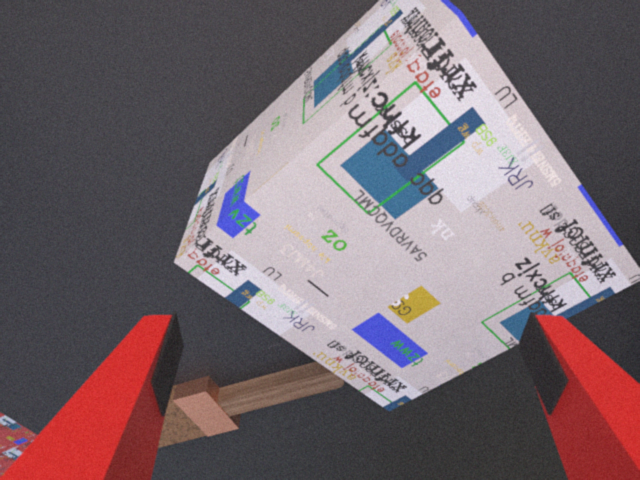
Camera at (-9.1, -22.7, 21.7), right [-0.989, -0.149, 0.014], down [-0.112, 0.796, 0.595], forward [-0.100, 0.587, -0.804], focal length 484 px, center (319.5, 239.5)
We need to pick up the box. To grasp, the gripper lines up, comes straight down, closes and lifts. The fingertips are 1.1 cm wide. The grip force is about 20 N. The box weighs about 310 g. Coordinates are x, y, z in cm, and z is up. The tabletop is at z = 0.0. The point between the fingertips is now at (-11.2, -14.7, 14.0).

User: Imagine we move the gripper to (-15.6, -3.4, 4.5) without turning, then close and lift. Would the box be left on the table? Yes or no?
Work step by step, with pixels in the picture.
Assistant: Open fingertips: (306, 349) and (453, 348)
Their height above the table: 4.5 cm
Way in: clear.
The fingers overlap it by 3.3 cm from their tips.
They meet a corner or a slope.
That's too steep for friction to hold.
Answer: Yes
